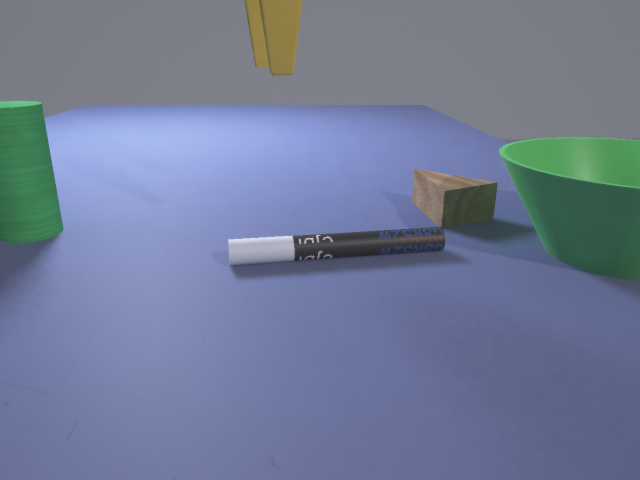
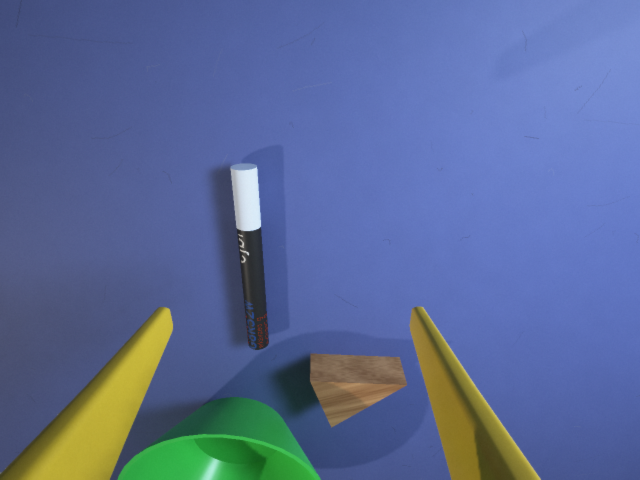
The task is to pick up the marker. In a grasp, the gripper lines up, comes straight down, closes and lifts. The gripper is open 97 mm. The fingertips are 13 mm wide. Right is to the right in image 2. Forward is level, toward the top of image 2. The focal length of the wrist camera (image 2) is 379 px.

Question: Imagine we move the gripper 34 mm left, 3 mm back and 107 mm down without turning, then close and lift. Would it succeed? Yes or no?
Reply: Yes
